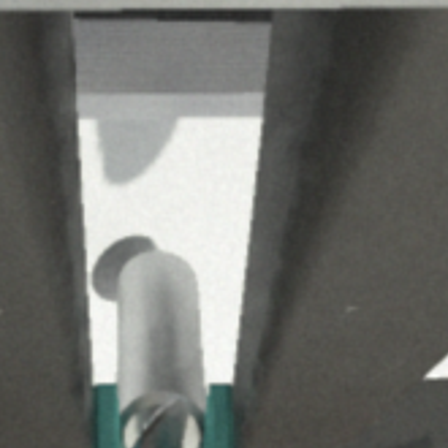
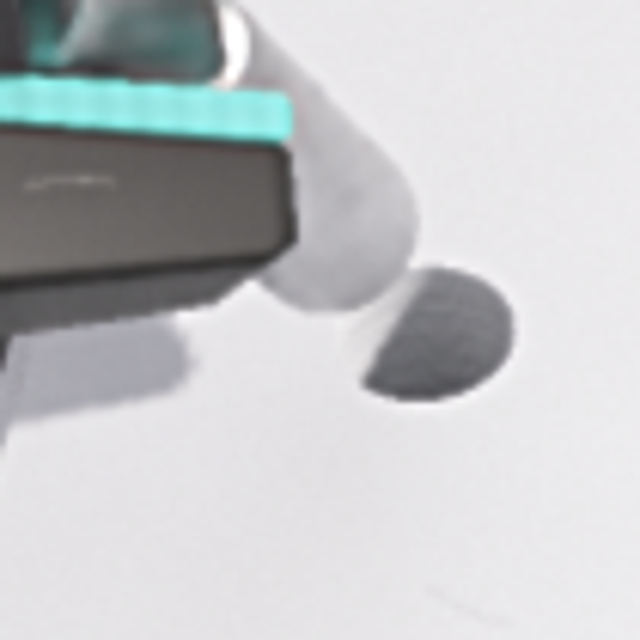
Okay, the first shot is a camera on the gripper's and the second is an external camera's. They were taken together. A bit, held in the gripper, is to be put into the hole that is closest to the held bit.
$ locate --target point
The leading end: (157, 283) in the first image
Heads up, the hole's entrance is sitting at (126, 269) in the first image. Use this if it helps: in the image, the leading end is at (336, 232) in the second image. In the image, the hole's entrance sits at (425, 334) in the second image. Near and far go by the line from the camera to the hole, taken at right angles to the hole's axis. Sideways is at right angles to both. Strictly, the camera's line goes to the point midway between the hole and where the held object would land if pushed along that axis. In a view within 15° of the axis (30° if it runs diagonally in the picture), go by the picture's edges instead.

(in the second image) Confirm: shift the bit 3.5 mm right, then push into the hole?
Not yet. Swing the bit's tail end 13 degrees right and 25 degrees away from the camera, pivoting on its leading end. Then make that move, and slide it straight in.
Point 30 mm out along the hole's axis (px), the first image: (253, 431)
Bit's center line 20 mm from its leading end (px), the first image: (160, 374)
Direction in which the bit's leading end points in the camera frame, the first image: [0.00, -0.57, 0.82]
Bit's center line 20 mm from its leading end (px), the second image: (217, 116)
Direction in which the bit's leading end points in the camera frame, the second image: [0.13, 0.17, 0.98]
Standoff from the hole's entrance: 8.0 mm
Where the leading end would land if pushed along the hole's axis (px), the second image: (353, 342)
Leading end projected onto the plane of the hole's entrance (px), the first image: (125, 243)
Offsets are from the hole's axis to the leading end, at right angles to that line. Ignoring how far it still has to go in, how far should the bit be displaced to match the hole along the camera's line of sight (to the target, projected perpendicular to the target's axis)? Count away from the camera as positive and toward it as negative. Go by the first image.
+3.1 mm
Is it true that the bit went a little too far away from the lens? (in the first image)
No
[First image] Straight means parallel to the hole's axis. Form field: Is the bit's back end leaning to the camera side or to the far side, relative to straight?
The back end leans 23° to the camera side.
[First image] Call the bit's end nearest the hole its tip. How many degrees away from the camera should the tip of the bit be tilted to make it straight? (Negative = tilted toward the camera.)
-23°
